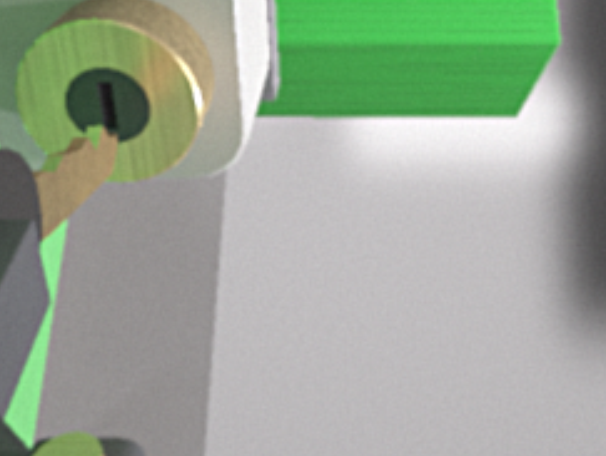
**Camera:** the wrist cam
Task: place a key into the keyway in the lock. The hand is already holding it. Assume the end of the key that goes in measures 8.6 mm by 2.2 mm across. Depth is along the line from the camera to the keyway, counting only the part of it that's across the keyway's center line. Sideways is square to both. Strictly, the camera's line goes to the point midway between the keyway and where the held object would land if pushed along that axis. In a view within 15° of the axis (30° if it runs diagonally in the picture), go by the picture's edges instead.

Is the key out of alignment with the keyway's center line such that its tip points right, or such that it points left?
Right

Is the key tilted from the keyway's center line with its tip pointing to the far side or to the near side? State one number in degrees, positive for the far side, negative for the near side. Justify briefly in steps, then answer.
Tip at [109, 141]
30 mm back along its center line: [29, 211]
If it were straight, that would be at [35, 264]
The difference has a component of 39.4 px to the near side
At about 6.42 px/mm, that's 39.4 / 6.42 = 6.1 mm
Its back end leans asin(6.1 / 30) = 12° that way, so its tip points to the far side
So: 12

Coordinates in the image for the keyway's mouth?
[107, 106]

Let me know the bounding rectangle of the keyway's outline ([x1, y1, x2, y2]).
[96, 82, 118, 129]

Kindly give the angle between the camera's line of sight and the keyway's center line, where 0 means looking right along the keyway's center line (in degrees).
33 degrees

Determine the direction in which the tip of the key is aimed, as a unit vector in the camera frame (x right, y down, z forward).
[0.00, -0.18, 0.98]

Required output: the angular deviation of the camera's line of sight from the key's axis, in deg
24 degrees

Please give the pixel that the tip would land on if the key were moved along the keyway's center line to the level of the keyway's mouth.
[125, 114]
